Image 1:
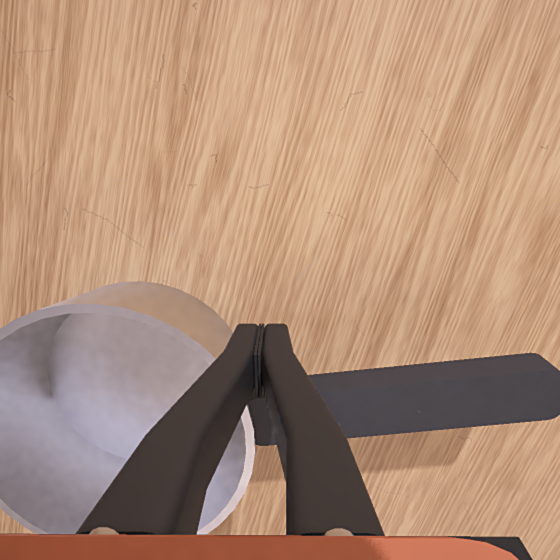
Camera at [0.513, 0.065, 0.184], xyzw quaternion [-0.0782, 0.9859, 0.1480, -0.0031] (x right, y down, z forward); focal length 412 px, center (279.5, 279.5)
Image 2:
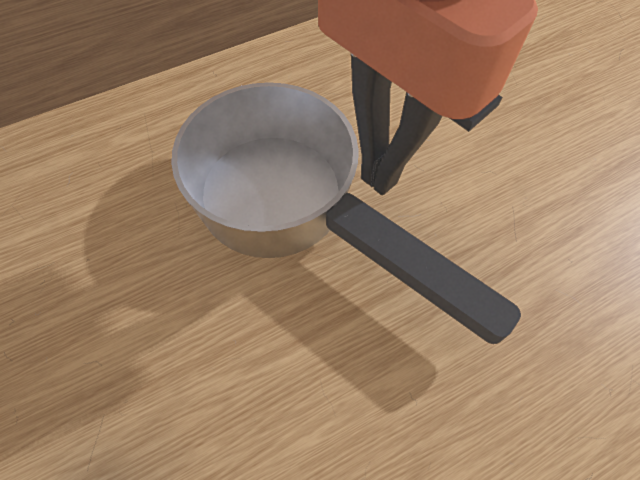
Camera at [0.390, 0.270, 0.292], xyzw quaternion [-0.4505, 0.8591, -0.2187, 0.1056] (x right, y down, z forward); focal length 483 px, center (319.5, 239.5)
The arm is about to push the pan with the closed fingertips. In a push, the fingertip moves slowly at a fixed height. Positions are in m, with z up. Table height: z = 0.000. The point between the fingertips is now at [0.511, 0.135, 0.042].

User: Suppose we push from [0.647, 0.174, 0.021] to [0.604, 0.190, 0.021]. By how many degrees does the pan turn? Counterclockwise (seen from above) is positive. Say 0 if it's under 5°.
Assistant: 12
